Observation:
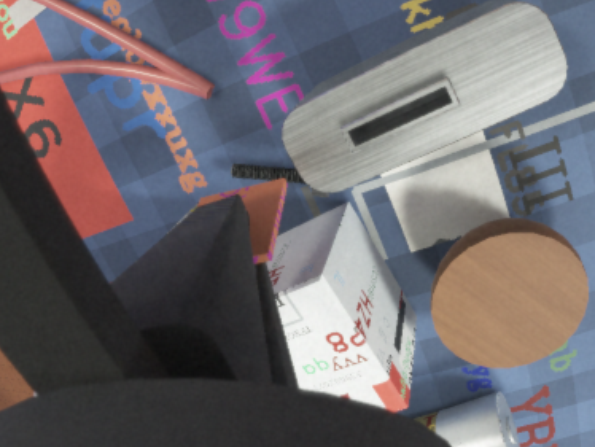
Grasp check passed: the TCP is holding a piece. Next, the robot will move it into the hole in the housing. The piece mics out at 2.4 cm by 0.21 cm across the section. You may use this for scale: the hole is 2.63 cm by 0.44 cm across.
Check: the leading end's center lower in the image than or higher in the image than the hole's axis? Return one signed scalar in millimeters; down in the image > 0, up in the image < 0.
24
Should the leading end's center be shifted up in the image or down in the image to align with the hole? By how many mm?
up, 24 mm
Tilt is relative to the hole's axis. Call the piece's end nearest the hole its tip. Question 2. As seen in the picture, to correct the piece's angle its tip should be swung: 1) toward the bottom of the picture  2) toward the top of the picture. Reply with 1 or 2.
1
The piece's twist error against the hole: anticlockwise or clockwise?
The twist error is clockwise.
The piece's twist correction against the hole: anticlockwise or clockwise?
The twist correction is anticlockwise.
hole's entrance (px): (399, 117)
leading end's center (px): (243, 191)
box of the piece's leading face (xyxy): [201, 177, 287, 203]
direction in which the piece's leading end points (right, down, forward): [0.17, -0.48, 0.86]
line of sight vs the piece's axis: 32°
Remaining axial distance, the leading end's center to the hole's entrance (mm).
Unclear from nearly end-on: probably 0 to 5 mm. A side view would settle it.
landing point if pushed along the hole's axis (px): (245, 188)
